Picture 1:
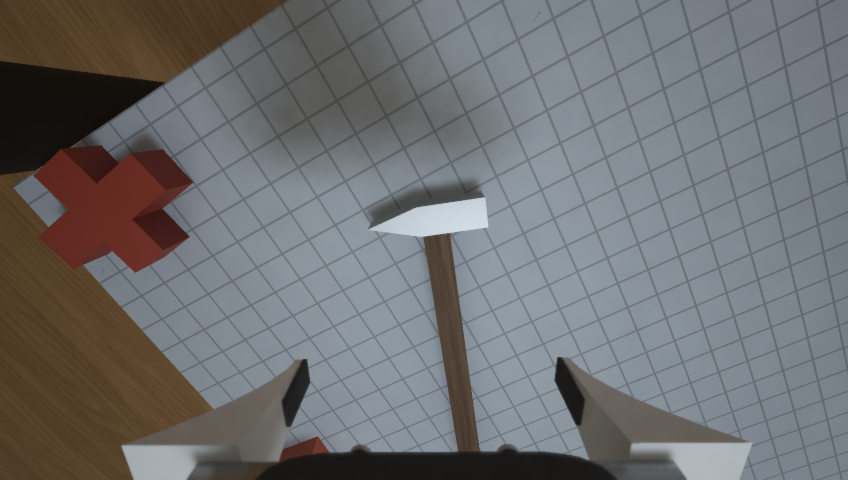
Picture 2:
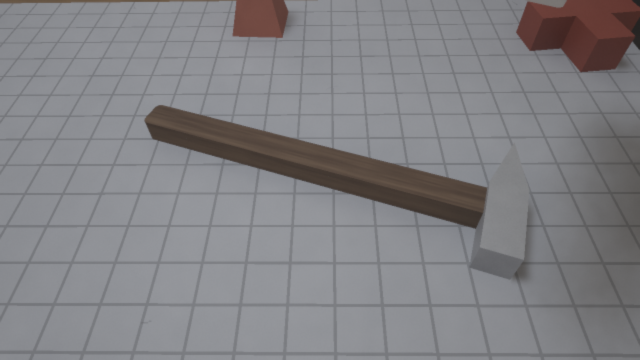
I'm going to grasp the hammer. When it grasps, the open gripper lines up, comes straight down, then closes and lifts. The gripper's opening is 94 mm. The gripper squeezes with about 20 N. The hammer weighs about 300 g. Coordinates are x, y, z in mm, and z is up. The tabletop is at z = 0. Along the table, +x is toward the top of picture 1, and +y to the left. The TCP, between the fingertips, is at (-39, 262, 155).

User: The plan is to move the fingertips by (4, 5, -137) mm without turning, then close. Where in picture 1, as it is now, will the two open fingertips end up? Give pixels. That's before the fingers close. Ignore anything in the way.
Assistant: (358, 242) and (486, 241)

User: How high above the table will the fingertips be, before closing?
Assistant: 18 mm

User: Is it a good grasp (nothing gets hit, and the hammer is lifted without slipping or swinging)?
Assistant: No
